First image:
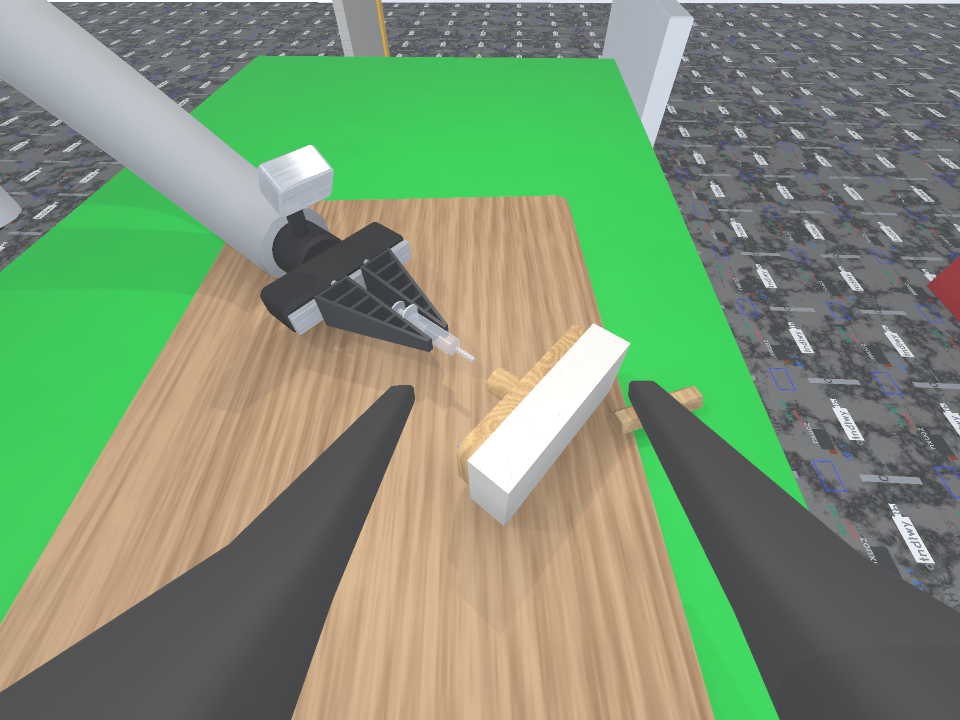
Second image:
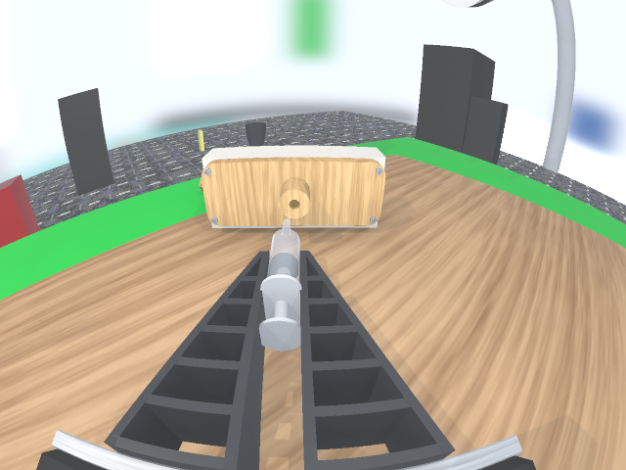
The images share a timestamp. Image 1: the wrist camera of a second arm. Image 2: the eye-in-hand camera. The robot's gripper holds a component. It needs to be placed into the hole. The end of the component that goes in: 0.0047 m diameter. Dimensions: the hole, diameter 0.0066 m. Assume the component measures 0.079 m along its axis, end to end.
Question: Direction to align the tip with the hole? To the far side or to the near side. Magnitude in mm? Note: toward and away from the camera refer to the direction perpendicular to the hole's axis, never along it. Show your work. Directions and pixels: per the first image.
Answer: The first image: tip at [474, 360], hole at [494, 378]
The second image: tip at [287, 221], hole at [294, 204]
Let g be the gap along the axis, d the offset away from the first image's camera, and s the offset downward in the first image
s ≈ -2.9 mm
In the first image it looks 19.6 mm out along the axis: 0.94 g - 0.35 d = 19.6
In the second image it looks 9.8 mm out along the axis: 0.43 g + 0.82 d + 0.39 s = 9.8
Solving: g = 21.6 mm, d = 2.0 mm
Answer: 2.0 mm to the near side
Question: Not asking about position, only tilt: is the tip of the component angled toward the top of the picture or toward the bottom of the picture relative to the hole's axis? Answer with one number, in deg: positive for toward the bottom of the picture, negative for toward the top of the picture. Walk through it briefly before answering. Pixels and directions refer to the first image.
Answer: Tip at [474, 360]
50 mm back along its center line: [424, 327]
If it were straight, that would be at [424, 327]
The difference has a component of 0.8 px toward the bottom of the picture
At about 1.3 px/mm, that's 0.8 / 1.3 = 0.6 mm
Its tail end leans asin(0.6 / 50) = 1° that way, so its tip points toward the top of the picture
Answer: -1
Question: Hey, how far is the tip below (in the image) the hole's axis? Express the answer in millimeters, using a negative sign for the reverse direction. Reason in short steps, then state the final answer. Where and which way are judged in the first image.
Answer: Tip at [474, 360], hole at [494, 378]
Gap along the axis ≈ 21.7 mm
Pushed straight in, it lands at [497, 375]
Its miss has a component of 4.1 px toward the top of the picture
Scale that way ≈ 1.44 px/mm
Offset = 4.1 / 1.44 = 2.8 mm
Answer: -2.8
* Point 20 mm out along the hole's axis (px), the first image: [472, 364]
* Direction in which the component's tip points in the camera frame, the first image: [0.77, 0.50, -0.40]
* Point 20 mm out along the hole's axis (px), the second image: [293, 219]
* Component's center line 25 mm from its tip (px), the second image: [285, 246]
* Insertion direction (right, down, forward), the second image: [-0.03, -0.52, 0.85]
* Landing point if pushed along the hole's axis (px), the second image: [288, 205]
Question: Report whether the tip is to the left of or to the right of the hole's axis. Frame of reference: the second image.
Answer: Left
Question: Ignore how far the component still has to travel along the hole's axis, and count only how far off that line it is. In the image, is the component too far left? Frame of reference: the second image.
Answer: Yes
